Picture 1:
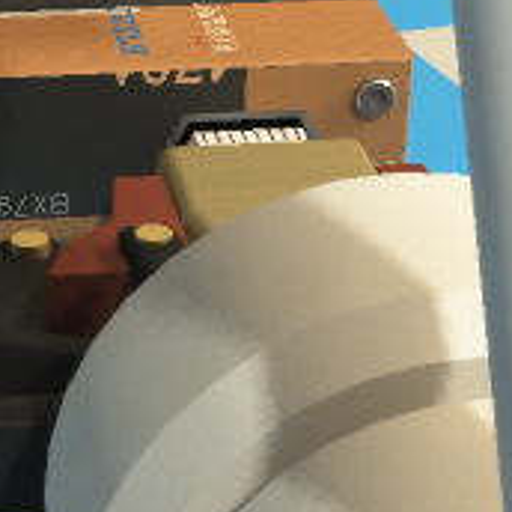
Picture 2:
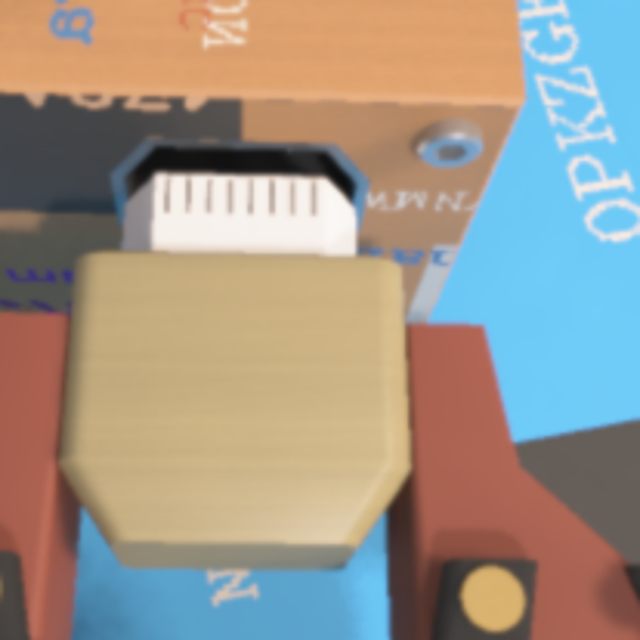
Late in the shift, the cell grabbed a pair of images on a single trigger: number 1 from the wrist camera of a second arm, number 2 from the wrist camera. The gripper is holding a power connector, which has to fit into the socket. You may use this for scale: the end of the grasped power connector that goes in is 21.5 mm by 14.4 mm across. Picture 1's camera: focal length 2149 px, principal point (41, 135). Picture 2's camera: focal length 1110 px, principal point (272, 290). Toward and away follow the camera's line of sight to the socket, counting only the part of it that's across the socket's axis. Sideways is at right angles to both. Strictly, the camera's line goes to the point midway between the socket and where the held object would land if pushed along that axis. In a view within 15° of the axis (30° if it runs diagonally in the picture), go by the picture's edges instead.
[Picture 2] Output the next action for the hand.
It's lined up and straight, so slide it straight in.
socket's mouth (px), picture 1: (242, 168)
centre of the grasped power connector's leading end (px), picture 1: (245, 176)
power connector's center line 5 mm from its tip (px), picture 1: (252, 192)
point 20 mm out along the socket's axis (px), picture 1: (271, 233)
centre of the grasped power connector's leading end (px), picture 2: (240, 211)
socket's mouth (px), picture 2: (240, 187)
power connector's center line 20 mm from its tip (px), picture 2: (236, 414)
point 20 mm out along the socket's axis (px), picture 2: (235, 386)
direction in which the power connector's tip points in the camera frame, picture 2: [0.01, -0.92, 0.40]
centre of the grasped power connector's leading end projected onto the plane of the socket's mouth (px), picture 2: (240, 187)
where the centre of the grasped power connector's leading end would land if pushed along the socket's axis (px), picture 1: (242, 168)
